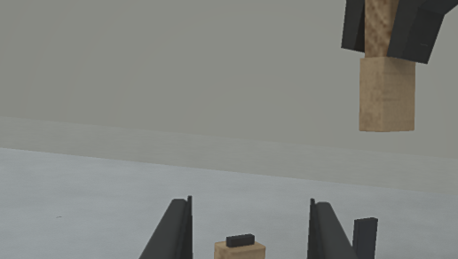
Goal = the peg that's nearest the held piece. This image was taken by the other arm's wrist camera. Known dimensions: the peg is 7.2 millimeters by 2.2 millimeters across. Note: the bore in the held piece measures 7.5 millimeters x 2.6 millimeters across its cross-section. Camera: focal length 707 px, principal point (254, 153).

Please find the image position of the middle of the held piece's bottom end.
(386, 131)
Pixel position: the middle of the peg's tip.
(366, 219)
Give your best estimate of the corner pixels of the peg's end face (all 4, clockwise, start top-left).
(353, 219), (373, 217), (378, 219), (359, 221)
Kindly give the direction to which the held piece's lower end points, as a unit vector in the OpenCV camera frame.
[0.00, 1.00, 0.08]
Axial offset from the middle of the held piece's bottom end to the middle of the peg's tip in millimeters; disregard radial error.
25 mm
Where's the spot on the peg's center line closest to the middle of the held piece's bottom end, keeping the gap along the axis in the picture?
(374, 129)
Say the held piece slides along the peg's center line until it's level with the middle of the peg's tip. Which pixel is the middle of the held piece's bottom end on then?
(378, 220)
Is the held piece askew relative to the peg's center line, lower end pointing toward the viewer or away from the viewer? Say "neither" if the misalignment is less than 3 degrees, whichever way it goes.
toward
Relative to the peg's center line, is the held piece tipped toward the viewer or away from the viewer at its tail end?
away
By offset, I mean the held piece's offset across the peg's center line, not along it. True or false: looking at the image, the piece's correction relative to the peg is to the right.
False
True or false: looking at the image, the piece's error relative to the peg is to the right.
True
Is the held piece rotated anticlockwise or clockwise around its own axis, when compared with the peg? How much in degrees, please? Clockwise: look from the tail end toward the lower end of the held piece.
5 degrees anticlockwise
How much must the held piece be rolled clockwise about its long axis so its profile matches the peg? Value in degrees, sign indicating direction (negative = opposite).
+5
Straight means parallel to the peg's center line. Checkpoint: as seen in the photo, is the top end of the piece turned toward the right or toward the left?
left
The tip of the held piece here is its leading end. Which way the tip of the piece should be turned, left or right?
It should be turned to the left.
